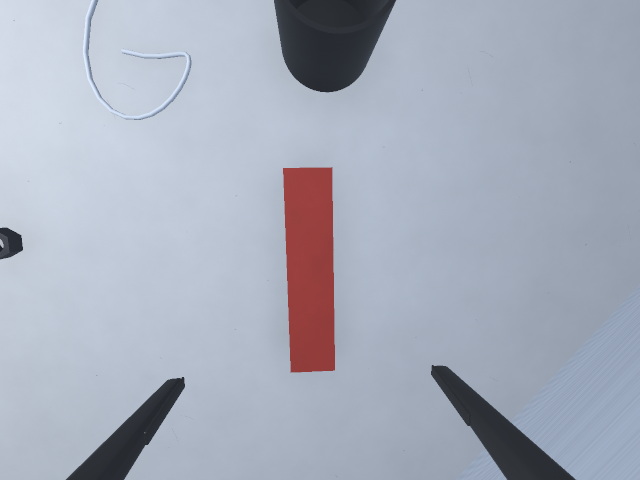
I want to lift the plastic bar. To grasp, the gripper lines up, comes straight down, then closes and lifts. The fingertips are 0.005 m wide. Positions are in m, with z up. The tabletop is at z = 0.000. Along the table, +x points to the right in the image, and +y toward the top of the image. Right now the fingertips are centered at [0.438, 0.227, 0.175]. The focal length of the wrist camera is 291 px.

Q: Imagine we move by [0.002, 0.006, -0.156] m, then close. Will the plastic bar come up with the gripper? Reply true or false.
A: true
